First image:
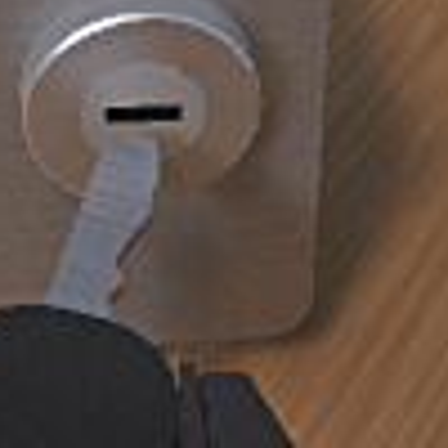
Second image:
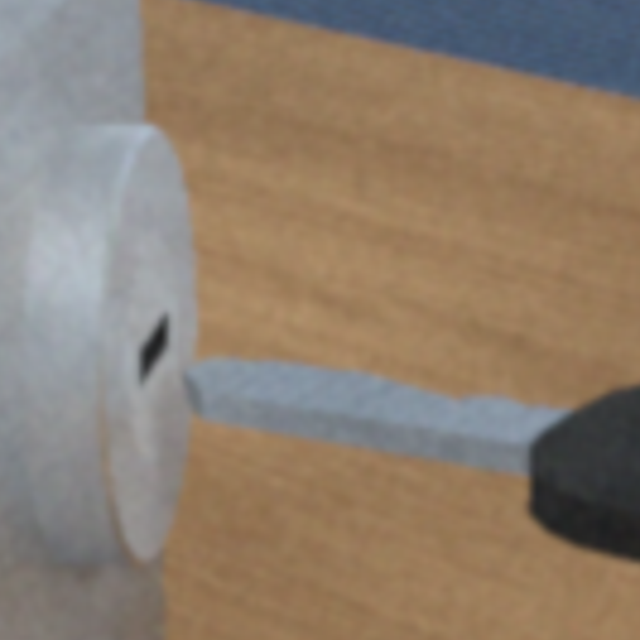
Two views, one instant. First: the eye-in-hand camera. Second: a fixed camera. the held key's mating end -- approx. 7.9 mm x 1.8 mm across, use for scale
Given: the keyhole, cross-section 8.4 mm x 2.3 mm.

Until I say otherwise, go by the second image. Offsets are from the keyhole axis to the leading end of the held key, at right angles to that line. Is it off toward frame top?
No
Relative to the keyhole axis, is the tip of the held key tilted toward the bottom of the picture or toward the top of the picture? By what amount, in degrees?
up, 6.7°
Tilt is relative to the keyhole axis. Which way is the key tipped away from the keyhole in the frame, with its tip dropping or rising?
rising
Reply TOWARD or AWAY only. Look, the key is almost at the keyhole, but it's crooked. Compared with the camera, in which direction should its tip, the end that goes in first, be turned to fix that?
TOWARD
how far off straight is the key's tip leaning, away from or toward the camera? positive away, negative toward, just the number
+20.1°
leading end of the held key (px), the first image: (144, 144)
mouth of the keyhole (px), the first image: (143, 114)
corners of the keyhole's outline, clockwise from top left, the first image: (105, 107), (181, 103), (180, 120), (105, 124)
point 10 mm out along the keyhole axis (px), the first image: (154, 182)
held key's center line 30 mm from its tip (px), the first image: (66, 368)
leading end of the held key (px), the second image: (194, 379)
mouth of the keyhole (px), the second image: (153, 348)
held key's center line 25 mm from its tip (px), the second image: (570, 440)
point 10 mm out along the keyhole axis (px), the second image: (317, 351)
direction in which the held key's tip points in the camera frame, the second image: [-0.80, -0.19, 0.56]
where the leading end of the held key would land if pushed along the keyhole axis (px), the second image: (154, 378)
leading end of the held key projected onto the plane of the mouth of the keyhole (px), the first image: (142, 127)
